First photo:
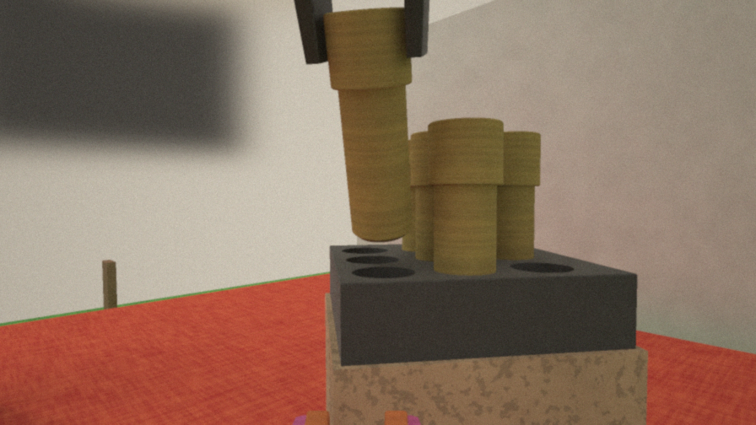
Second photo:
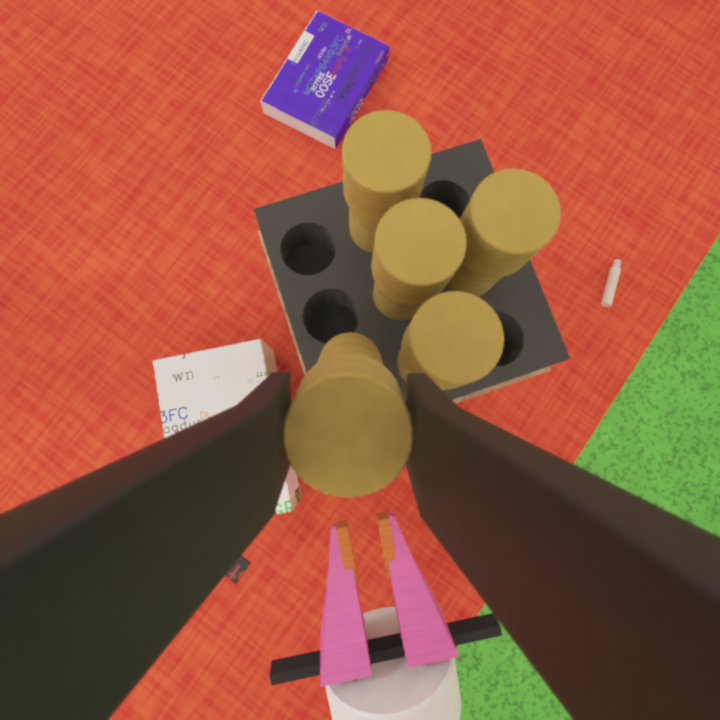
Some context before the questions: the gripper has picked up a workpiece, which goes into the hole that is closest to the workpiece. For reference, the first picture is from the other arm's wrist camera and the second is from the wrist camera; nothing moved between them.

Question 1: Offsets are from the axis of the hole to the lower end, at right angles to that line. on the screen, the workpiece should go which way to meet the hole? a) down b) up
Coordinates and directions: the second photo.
a
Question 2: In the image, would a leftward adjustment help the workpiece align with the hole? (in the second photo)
No
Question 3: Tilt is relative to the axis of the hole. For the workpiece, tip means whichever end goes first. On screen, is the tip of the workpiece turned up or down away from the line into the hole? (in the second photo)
up
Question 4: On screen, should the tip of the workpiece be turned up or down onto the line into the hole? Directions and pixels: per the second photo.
down
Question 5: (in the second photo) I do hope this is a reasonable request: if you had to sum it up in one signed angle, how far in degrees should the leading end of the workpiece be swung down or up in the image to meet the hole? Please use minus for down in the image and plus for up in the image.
-19°
